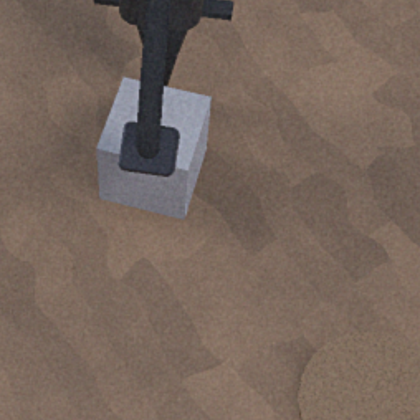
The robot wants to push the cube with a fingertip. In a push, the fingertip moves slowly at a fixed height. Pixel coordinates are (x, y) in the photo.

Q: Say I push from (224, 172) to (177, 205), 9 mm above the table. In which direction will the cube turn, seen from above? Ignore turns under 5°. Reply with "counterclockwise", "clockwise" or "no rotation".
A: clockwise
